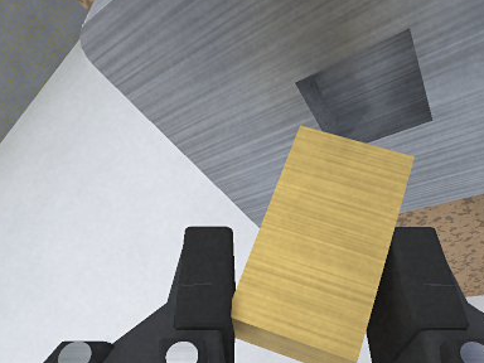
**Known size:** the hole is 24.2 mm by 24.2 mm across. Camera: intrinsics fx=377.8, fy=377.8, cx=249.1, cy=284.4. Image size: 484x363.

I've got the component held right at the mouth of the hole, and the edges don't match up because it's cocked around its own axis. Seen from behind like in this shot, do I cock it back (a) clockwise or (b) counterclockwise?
b

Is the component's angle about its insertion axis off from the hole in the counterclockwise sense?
No.

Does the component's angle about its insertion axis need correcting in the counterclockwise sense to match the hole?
Yes.

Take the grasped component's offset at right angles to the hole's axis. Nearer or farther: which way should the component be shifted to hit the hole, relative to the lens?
Nearer

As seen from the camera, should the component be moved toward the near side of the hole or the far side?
near

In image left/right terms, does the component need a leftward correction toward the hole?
No

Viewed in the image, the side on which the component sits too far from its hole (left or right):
Left

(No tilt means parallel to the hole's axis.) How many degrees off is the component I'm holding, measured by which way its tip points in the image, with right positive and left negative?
15.5°

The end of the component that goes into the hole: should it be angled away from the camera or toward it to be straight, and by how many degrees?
Away from the camera, 3.7°

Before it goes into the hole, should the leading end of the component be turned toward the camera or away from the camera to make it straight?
away
